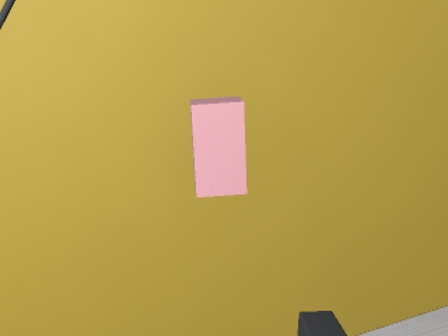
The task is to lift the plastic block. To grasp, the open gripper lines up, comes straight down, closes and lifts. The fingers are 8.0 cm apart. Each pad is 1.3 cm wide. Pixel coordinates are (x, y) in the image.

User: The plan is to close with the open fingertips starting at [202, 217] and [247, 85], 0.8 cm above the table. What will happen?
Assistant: It's held firmly, and lifts cleanly.
